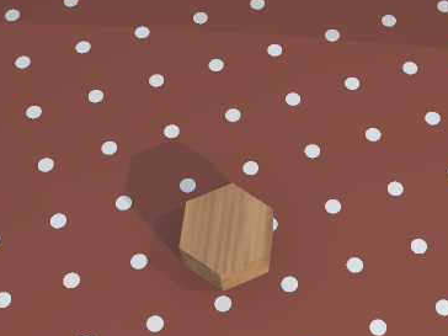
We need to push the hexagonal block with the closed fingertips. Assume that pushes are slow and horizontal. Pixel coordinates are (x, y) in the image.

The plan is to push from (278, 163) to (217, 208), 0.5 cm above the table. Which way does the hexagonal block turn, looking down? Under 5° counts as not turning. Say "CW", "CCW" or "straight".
CCW
